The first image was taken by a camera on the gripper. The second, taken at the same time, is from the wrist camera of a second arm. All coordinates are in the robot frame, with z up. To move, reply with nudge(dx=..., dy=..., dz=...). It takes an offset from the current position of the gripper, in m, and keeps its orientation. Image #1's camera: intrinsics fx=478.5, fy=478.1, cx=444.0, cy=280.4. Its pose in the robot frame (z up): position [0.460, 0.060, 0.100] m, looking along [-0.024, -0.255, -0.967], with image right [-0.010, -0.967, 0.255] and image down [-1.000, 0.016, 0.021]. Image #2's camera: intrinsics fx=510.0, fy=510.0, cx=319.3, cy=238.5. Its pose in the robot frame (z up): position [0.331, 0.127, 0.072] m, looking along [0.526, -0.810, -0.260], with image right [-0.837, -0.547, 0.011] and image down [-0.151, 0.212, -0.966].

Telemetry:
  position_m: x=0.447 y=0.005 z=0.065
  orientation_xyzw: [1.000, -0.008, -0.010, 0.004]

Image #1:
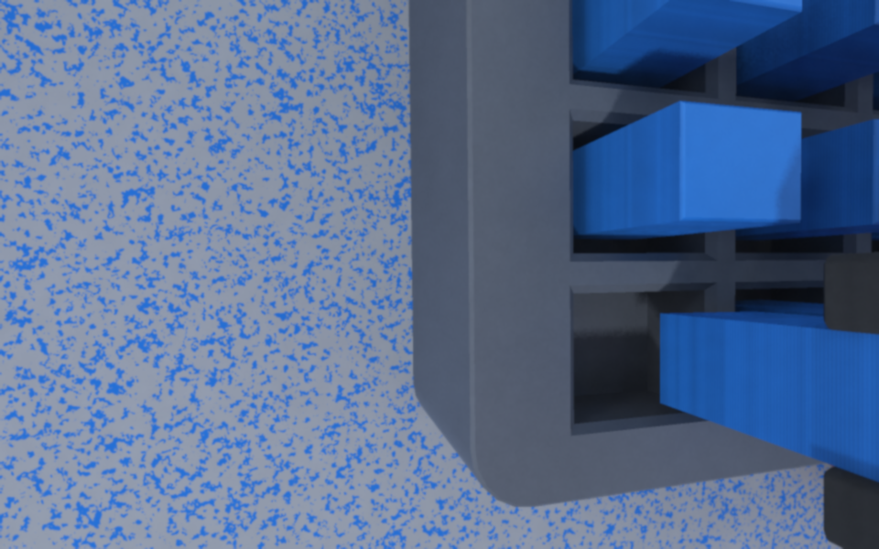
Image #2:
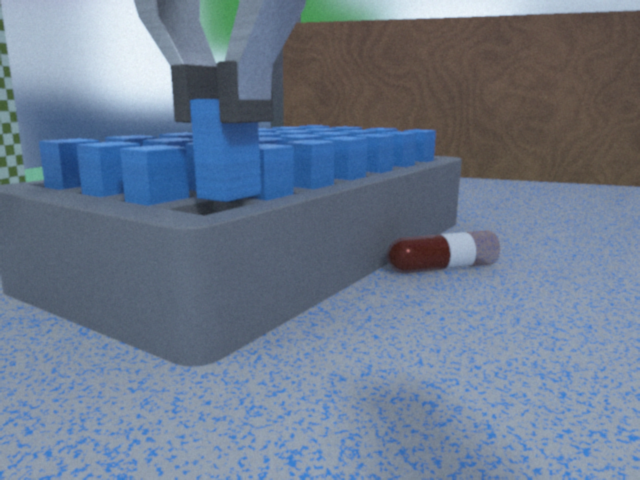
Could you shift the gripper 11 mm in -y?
nudge(dx=0.000, dy=-0.011, dz=0.000)
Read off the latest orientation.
[1.000, -0.008, -0.010, 0.004]
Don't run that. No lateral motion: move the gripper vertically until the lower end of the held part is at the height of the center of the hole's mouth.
nudge(dx=0.000, dy=0.000, dz=-0.001)
